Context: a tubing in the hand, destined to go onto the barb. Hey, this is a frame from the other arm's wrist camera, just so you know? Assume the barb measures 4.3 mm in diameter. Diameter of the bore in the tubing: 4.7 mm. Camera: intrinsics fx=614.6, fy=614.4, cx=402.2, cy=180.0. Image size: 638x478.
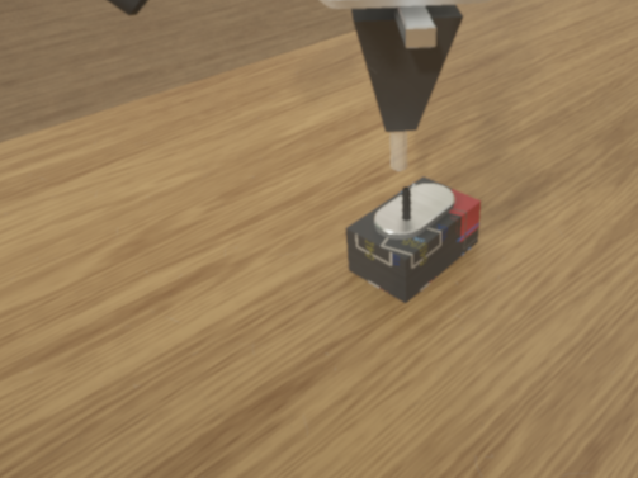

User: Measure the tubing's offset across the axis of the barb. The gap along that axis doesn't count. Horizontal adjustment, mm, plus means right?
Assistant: 2.8 mm

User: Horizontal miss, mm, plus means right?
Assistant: -2.8 mm

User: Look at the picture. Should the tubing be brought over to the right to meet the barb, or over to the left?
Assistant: right
